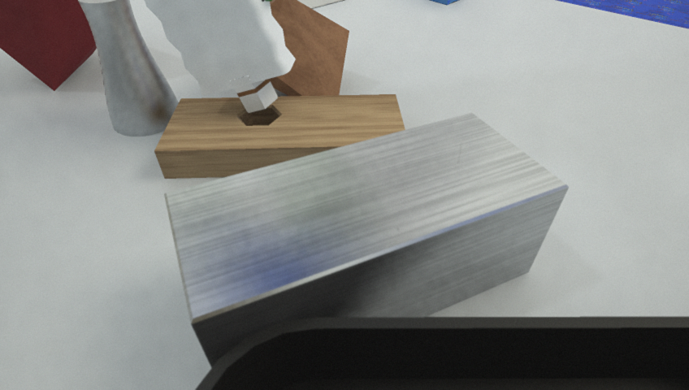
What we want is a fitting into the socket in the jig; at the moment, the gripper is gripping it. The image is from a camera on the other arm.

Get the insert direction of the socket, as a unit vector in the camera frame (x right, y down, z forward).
[0.00, 0.74, 0.68]
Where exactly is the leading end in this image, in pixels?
(261, 102)
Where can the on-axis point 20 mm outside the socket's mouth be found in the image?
(251, 66)
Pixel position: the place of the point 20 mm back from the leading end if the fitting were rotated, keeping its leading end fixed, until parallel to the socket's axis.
(253, 52)
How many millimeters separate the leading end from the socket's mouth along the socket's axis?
3.3 mm
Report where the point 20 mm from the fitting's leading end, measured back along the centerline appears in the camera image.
(236, 55)
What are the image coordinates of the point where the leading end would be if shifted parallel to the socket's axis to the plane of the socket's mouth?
(262, 109)
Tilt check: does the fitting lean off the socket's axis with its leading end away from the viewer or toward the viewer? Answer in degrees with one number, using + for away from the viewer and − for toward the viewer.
-5
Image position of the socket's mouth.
(259, 114)
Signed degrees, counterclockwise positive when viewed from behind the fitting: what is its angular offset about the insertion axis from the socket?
-10
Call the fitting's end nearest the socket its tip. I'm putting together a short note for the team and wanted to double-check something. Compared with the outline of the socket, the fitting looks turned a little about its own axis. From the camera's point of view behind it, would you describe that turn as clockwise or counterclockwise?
Clockwise
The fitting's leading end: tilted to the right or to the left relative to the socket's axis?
Right
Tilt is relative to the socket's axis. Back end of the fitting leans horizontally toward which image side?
Left
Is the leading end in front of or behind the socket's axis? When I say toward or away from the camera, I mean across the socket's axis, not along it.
Behind
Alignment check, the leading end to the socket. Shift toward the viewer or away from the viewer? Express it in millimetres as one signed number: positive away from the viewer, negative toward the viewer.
-3.6
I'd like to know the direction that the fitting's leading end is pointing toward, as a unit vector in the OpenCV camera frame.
[0.32, 0.70, 0.64]
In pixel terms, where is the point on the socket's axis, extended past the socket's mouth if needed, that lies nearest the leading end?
(257, 107)
